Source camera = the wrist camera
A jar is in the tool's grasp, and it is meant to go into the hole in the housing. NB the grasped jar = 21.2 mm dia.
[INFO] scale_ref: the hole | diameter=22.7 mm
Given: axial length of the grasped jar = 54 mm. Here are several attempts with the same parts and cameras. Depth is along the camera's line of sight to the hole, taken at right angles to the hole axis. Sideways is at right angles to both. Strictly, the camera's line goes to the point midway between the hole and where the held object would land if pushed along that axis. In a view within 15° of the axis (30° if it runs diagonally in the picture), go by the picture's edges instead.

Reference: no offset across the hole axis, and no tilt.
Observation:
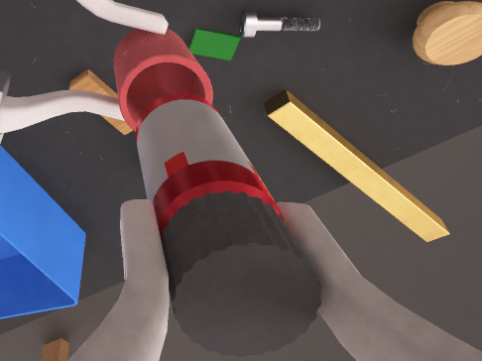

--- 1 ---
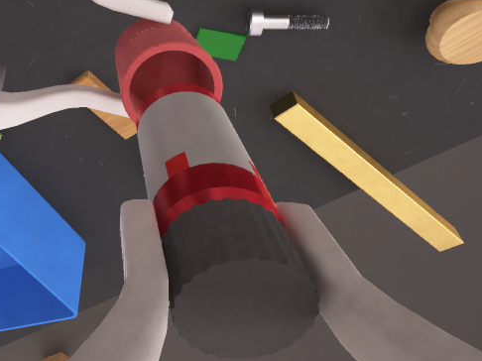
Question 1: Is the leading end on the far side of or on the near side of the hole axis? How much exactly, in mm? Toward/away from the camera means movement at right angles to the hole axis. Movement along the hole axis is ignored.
Far side, 2.9 mm
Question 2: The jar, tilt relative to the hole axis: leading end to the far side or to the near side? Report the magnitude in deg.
Near side, 6°
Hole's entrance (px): (171,91)

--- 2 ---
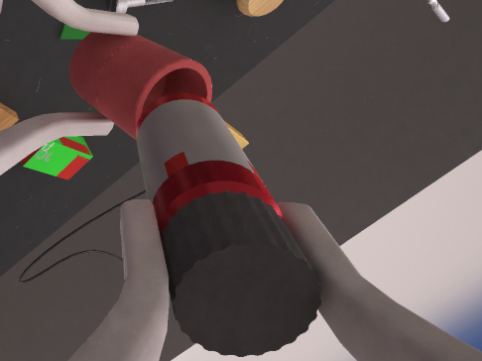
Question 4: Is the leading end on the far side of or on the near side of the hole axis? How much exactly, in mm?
Near side, 4.7 mm
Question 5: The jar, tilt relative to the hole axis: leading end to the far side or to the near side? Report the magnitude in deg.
Far side, 27°
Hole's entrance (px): (175,107)

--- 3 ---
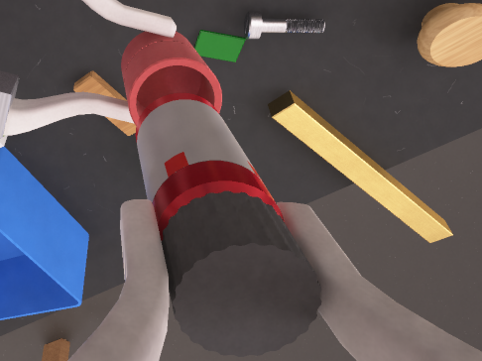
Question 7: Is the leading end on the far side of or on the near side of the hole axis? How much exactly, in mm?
Near side, 2.1 mm
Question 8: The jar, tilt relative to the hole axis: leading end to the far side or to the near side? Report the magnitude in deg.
0°
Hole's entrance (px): (175,102)

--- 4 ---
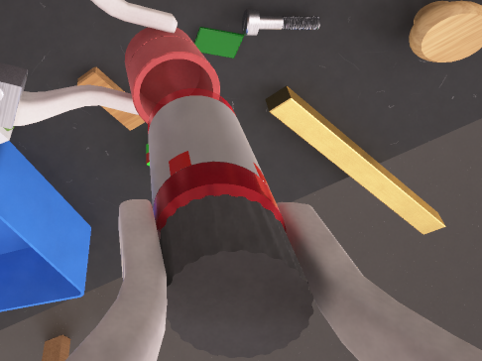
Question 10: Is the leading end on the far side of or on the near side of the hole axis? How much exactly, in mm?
Near side, 4.0 mm
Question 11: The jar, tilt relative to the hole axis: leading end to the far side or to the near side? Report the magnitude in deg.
0°
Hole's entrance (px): (176,93)

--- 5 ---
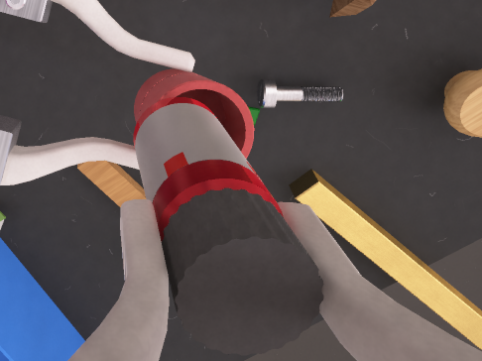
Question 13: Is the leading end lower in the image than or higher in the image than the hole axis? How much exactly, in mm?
Higher, 0.2 mm
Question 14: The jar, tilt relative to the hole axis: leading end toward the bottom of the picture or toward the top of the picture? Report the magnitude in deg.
Up, 12°
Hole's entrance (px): (200,133)

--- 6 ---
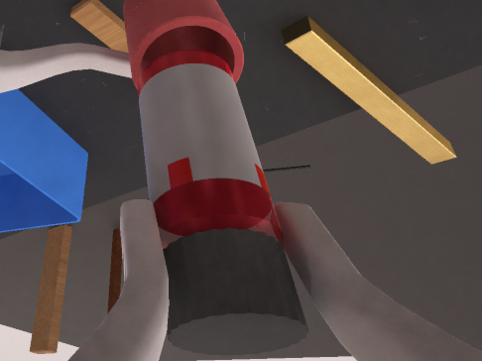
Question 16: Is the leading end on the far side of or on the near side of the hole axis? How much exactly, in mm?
Near side, 1.2 mm
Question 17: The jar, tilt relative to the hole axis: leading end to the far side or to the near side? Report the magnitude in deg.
Near side, 12°
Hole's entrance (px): (187,67)

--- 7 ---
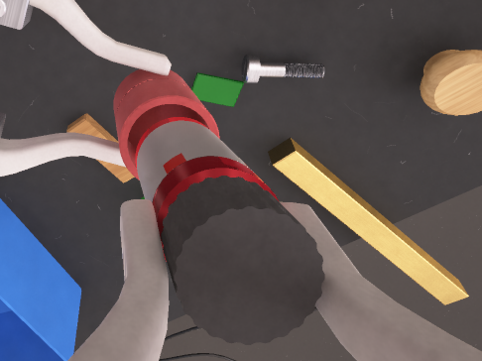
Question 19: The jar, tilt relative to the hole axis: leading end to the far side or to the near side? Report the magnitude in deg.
Far side, 6°
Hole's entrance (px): (169,143)
